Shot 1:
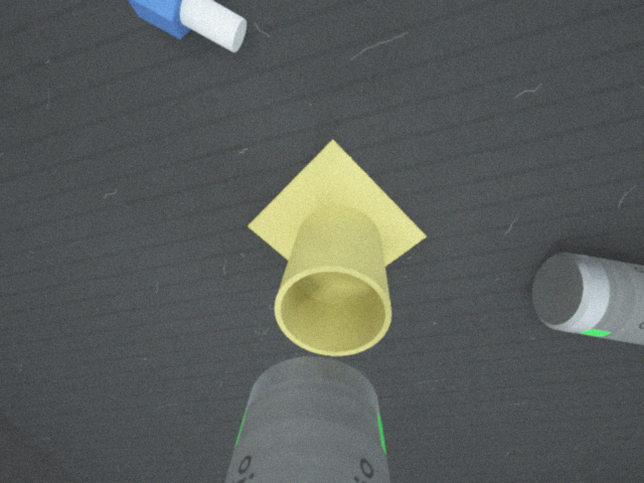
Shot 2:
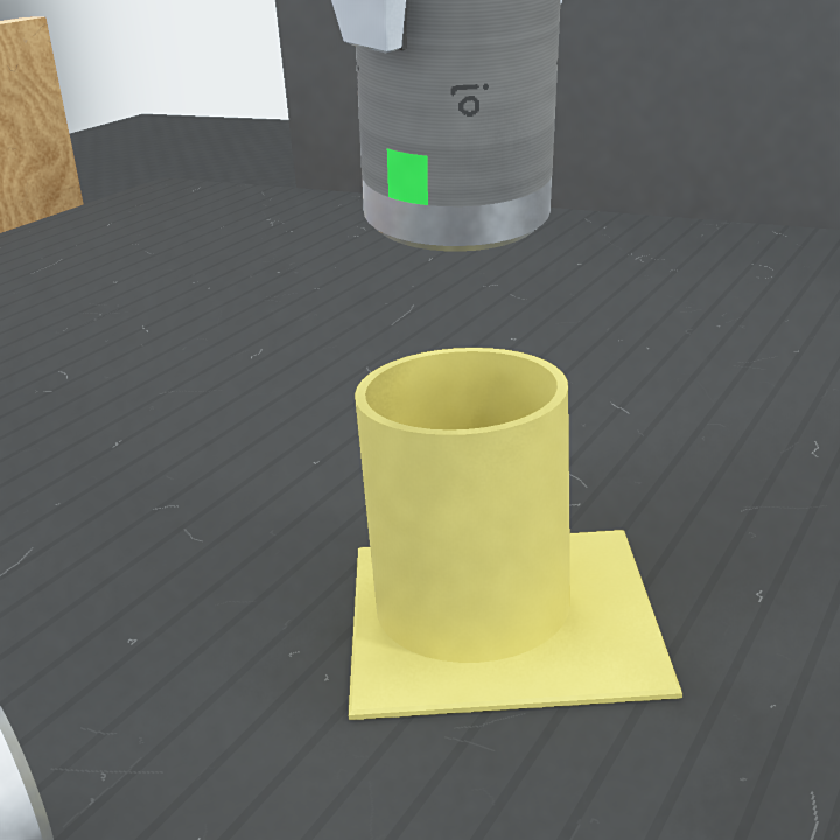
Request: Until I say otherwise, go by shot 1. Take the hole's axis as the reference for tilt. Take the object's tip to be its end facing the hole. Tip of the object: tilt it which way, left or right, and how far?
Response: 2.6° to the right
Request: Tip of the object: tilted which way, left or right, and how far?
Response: 2.6° to the left
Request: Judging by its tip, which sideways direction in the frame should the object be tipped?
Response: Right
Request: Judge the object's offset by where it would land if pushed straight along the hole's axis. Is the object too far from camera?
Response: Yes
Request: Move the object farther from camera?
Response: No
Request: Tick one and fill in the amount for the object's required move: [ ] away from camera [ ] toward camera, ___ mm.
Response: Toward camera, 2 mm
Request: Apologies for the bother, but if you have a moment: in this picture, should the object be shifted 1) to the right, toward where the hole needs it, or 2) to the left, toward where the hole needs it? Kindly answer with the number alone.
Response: 1
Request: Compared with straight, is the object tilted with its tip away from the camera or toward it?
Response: It's tilted with its tip away from the camera.
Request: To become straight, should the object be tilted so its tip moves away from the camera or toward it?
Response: It should be tilted so its tip moves toward the camera.
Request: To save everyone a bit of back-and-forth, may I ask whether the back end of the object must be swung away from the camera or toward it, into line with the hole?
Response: Away
